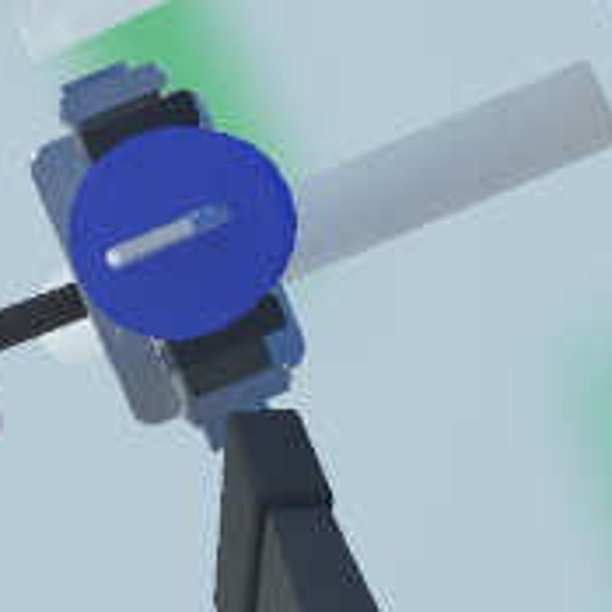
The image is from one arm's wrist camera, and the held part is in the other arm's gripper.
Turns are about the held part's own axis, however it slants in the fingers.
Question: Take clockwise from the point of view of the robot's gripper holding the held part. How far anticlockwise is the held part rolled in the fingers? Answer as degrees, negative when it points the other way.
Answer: 0
